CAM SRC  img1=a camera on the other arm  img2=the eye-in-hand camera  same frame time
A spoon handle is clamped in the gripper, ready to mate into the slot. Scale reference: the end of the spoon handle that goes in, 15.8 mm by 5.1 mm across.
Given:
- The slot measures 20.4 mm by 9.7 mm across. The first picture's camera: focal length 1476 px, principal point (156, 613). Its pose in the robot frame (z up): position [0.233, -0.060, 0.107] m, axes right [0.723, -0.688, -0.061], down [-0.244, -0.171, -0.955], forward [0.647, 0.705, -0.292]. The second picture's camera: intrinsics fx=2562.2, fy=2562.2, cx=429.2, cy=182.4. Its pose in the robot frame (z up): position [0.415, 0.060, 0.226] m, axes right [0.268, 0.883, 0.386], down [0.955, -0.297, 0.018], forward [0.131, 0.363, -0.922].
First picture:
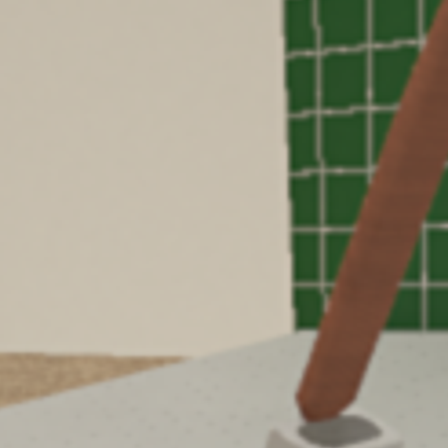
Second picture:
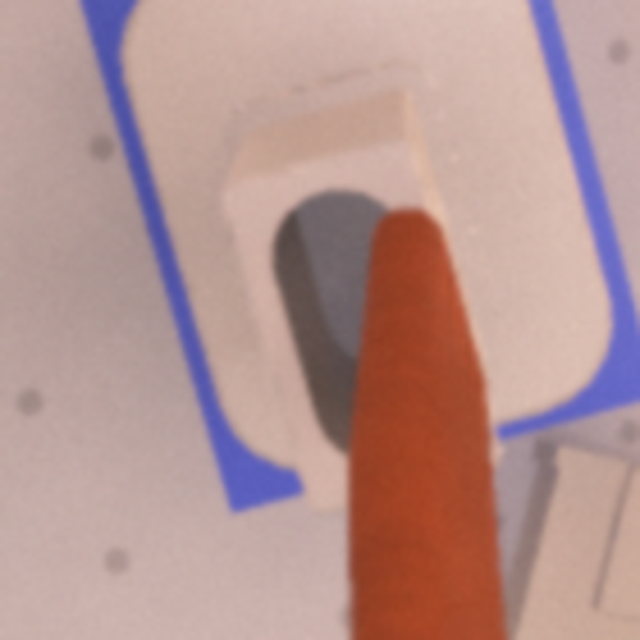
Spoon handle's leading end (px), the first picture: (318, 416)
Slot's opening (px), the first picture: (340, 431)
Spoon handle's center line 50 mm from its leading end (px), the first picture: (413, 161)
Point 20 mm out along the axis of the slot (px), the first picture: (370, 333)
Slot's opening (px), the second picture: (360, 328)
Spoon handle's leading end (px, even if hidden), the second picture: (429, 301)
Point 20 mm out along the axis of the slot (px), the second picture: (356, 387)
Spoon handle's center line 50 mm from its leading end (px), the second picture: (429, 531)
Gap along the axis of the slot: 0 mm
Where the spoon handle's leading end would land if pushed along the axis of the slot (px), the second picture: (429, 300)
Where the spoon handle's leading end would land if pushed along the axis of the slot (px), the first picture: (318, 418)
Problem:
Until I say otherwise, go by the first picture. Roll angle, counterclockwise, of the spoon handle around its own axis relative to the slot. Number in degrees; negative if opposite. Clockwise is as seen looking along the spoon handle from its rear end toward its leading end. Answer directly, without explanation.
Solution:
0
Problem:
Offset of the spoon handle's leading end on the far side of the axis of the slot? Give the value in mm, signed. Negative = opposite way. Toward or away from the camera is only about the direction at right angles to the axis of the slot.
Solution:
2
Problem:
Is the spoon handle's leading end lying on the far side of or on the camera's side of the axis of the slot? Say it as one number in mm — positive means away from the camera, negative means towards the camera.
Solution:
2
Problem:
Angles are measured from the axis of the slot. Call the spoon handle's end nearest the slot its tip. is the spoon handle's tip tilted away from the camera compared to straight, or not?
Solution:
no
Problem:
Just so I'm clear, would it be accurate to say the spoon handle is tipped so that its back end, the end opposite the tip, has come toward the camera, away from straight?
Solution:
No
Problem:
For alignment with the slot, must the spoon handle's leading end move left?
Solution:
No
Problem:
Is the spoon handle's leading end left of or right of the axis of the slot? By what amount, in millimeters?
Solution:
Left, 5 mm
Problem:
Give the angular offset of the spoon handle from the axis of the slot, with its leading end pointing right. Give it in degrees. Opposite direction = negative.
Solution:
-3
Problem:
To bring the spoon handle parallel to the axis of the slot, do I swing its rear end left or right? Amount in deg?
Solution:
Left, 3°
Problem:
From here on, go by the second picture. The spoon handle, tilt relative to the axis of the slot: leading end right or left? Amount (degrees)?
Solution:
Right, 1°
